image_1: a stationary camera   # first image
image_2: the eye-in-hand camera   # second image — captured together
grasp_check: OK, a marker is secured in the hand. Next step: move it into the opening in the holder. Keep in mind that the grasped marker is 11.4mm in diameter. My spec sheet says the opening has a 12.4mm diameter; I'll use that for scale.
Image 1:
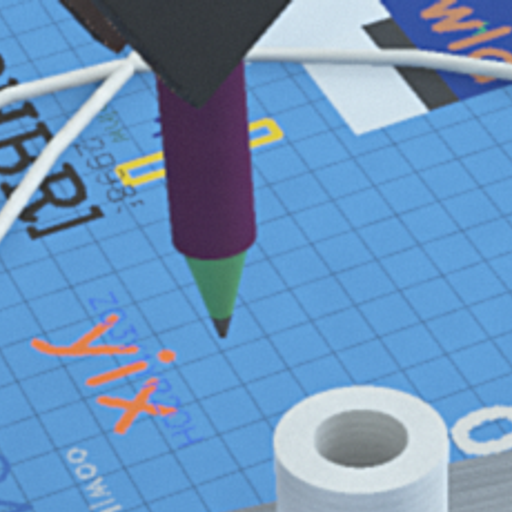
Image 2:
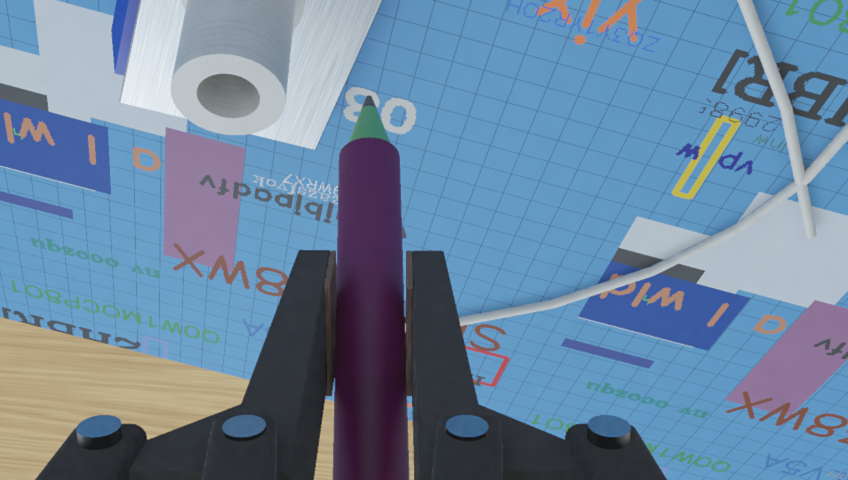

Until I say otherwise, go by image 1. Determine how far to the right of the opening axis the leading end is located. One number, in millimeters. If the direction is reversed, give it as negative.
-17.7
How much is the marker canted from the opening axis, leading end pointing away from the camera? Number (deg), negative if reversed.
-1
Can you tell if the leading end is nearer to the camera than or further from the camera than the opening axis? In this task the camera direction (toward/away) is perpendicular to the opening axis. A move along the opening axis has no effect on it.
Further
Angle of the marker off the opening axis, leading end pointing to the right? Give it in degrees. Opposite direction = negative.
+1
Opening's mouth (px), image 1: (360, 438)
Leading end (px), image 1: (222, 336)
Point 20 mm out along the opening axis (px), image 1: (358, 311)
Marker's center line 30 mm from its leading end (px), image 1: (206, 143)
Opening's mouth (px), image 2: (228, 96)
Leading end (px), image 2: (369, 97)
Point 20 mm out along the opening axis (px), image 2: (217, 173)
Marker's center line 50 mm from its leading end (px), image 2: (370, 312)
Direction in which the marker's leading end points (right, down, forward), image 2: [-0.04, -0.80, 0.60]
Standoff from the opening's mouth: 1.9 mm
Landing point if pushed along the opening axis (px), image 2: (369, 90)
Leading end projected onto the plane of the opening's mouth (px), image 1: (223, 347)
